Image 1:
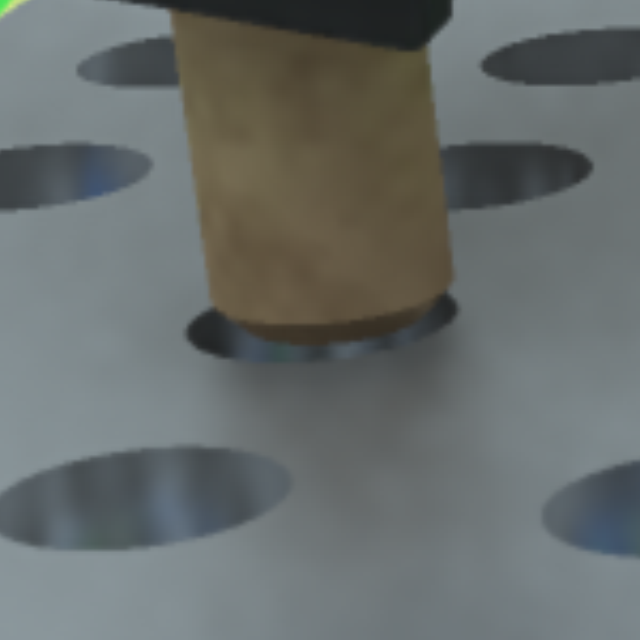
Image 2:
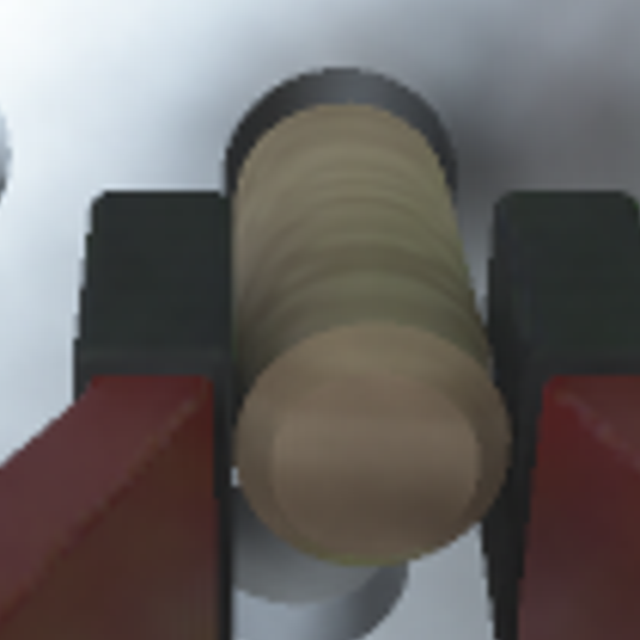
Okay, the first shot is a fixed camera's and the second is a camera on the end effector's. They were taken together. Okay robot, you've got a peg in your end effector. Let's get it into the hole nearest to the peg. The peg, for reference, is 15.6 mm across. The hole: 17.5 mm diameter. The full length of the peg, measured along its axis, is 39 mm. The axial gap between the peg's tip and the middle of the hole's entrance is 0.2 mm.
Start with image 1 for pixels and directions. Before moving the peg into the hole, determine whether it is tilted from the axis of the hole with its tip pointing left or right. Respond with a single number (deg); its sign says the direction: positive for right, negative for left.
0.0
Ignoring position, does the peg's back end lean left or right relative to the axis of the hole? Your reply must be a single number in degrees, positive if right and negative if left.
0.0
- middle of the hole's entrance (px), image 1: [322, 319]
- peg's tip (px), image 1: [336, 317]
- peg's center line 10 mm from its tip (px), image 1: [317, 165]
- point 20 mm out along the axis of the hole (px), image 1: [282, 13]
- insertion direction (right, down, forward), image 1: [0.05, 0.90, 0.43]
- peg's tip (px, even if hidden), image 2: [340, 193]
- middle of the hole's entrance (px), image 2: [339, 180]
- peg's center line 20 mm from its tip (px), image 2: [355, 312]
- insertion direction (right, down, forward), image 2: [0.00, -0.37, 0.93]
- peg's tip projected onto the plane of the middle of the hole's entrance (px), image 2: [339, 192]
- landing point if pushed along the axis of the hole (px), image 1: [336, 319]
